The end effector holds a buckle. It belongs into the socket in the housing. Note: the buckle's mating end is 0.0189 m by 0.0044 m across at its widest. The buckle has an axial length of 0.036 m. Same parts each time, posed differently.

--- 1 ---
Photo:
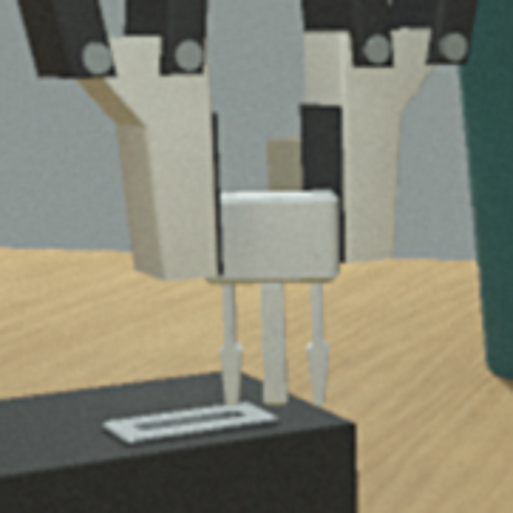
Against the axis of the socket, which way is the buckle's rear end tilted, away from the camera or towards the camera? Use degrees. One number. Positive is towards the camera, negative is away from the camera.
0
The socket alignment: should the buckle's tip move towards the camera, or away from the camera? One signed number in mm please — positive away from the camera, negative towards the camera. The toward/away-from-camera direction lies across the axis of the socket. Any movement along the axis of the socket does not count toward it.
8
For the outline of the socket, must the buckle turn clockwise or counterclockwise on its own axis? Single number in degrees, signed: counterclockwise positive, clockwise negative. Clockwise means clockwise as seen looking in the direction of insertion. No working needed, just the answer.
30
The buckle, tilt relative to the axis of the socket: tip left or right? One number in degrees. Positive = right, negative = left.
0
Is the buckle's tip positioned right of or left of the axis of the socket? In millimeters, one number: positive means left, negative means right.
-15
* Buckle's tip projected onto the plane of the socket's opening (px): [277, 427]
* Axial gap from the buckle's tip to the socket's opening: 5 mm

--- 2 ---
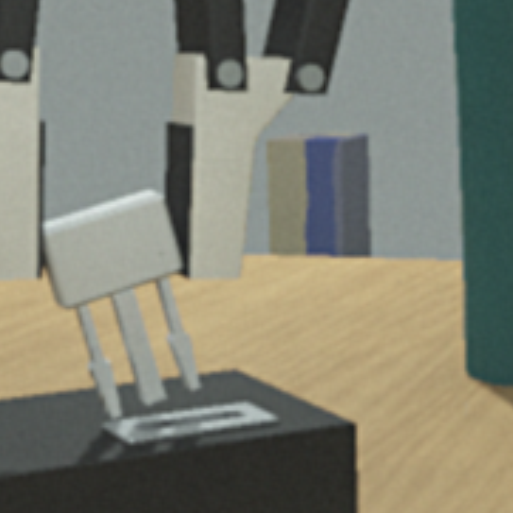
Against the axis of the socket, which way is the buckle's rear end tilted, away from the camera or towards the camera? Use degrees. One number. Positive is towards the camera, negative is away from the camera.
5
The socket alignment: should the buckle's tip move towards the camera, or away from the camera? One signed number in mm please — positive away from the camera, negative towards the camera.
-5
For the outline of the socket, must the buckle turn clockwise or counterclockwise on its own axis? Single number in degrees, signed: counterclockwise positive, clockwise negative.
5
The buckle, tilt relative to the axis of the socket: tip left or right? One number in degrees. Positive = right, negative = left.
13
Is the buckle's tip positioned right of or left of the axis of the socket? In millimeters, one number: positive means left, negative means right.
6
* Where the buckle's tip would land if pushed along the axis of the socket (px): [154, 415]
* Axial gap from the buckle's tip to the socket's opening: 3 mm

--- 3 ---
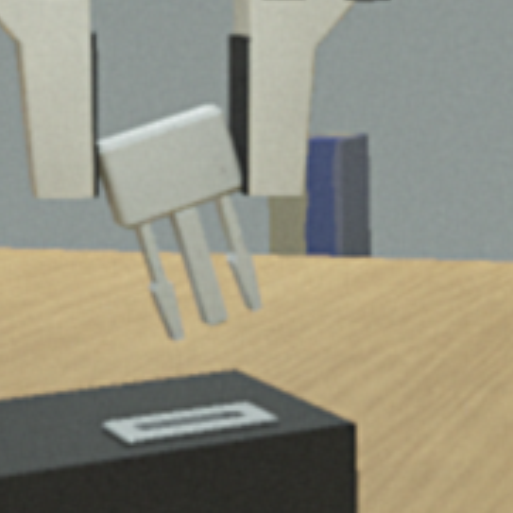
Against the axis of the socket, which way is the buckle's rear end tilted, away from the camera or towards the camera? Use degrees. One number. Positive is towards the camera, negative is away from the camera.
6
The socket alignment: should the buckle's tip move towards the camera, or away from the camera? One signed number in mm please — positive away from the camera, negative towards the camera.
1
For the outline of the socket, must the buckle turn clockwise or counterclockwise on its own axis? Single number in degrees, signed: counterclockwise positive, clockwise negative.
3
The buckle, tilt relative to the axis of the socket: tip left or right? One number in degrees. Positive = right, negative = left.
14
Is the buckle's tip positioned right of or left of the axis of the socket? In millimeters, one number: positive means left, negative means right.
-5
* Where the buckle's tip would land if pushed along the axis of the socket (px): [219, 420]
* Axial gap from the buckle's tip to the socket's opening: 18 mm

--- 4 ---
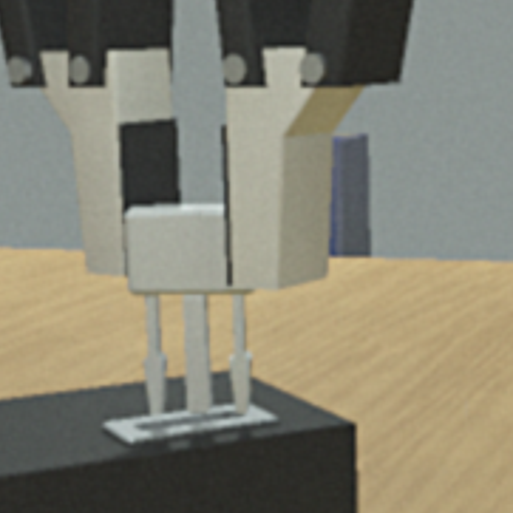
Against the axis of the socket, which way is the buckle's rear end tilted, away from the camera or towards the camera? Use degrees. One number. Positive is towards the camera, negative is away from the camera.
0
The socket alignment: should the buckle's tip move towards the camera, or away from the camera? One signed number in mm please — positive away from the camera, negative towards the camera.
3
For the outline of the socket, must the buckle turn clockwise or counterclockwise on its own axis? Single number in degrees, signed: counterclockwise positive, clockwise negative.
30
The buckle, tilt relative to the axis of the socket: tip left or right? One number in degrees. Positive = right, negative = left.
0
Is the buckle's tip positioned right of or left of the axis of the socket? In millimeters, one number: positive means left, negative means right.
-2
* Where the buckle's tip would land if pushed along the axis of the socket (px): [200, 423]
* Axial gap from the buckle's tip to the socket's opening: 2 mm
